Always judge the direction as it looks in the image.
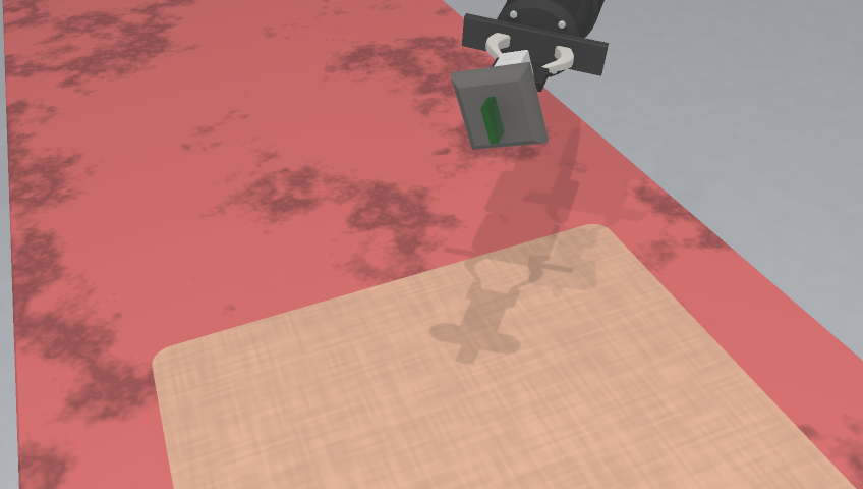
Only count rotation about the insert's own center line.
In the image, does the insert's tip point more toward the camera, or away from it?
toward

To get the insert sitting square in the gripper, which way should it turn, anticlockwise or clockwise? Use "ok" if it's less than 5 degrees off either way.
clockwise
